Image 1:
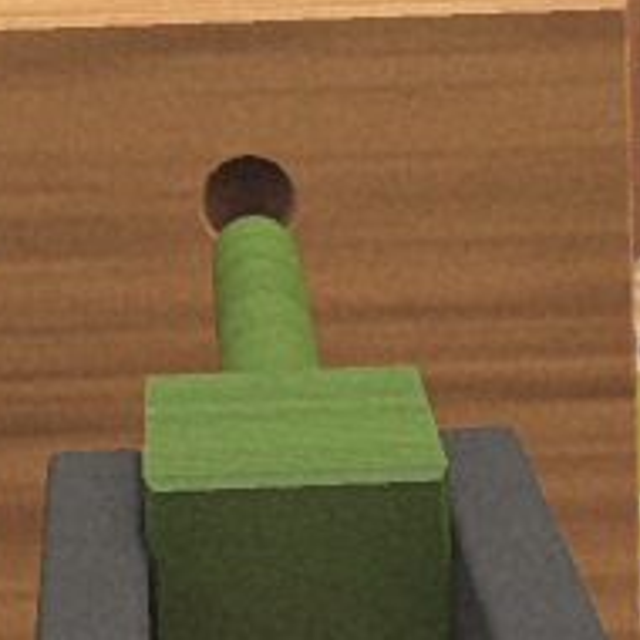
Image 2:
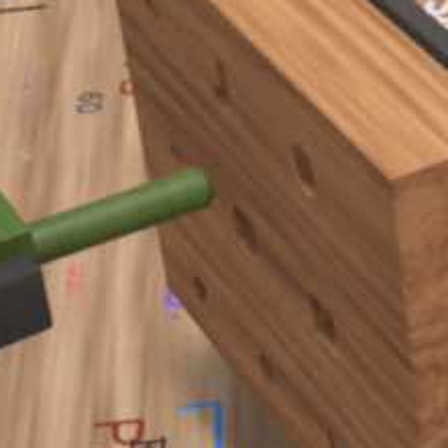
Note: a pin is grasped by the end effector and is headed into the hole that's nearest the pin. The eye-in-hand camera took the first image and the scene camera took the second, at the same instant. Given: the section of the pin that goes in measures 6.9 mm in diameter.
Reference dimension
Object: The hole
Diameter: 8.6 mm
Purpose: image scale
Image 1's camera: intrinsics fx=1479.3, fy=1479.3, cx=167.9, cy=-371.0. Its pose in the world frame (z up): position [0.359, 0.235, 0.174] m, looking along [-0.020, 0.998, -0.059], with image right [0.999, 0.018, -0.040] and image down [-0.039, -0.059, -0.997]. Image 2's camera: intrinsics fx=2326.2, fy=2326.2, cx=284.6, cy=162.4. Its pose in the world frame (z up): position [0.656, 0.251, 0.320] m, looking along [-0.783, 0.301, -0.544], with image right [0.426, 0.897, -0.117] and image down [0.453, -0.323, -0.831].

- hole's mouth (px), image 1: (249, 202)
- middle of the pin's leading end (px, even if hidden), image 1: (254, 253)
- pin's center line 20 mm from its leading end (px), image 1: (271, 388)
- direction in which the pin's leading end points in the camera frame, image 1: [0.00, -0.03, 1.00]
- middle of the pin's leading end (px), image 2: (207, 184)
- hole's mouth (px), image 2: (302, 169)
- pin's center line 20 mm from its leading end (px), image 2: (92, 224)
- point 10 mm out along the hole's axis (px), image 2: (247, 189)
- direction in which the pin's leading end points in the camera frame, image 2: [0.89, -0.31, 0.33]
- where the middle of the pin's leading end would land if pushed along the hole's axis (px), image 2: (300, 151)
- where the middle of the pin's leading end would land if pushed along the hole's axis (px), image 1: (246, 166)

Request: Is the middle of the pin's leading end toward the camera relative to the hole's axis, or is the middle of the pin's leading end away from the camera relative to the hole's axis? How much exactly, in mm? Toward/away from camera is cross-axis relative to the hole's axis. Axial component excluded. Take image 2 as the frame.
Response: 1.8 mm toward

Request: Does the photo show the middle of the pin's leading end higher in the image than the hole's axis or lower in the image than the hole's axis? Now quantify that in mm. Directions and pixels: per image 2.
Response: 2.8 mm higher

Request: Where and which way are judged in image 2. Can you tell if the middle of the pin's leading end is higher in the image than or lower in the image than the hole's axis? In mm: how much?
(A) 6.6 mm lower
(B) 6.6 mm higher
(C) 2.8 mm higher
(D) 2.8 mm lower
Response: C

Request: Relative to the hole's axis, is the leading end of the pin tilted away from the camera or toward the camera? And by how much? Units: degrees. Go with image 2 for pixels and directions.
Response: 2° away

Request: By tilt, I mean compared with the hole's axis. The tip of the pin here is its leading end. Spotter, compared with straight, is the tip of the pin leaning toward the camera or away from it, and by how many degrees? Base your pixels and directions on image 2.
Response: Away from the camera, 2°
